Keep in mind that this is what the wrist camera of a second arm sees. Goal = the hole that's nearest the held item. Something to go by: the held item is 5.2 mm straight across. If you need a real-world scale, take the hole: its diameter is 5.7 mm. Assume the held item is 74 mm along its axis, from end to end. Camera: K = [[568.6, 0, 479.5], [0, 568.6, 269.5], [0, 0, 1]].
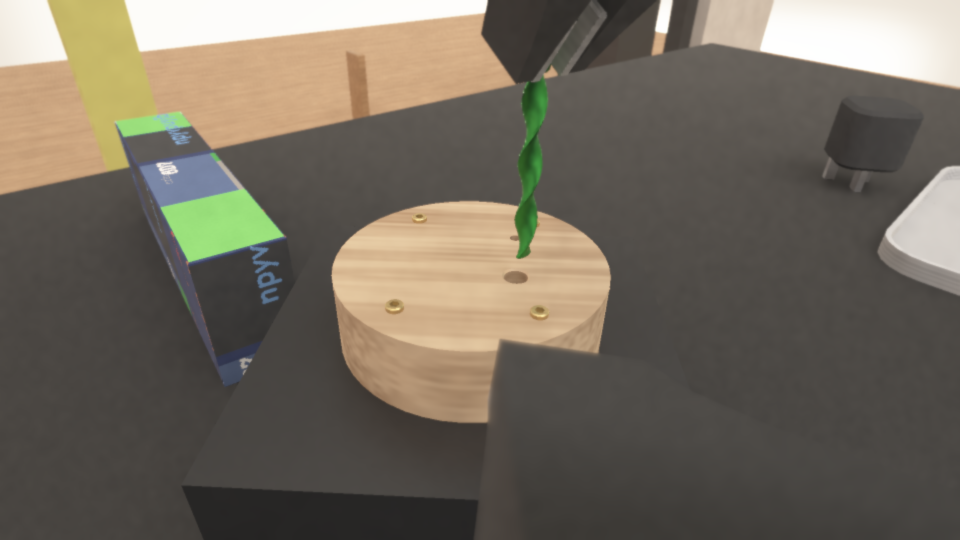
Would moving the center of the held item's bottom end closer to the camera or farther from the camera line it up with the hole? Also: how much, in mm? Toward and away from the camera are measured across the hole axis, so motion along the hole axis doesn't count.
Closer, 0.4 mm
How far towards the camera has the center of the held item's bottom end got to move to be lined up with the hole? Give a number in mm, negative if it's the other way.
0.4
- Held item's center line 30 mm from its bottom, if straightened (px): (532, 126)
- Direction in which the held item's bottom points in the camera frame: [-0.02, 0.84, 0.54]
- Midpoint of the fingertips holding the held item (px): (532, 56)
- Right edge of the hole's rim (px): (528, 276)
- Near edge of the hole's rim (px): (515, 282)
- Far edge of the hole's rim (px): (516, 269)
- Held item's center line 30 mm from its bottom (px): (532, 126)
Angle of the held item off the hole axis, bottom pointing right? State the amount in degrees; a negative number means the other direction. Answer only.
0
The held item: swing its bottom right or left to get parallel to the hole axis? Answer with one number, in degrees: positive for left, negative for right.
0
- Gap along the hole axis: 5.9 mm
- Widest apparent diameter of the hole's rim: 24 px
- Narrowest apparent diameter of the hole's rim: 13 px
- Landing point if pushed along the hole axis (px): (521, 275)
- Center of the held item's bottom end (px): (523, 254)
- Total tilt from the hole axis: 0°
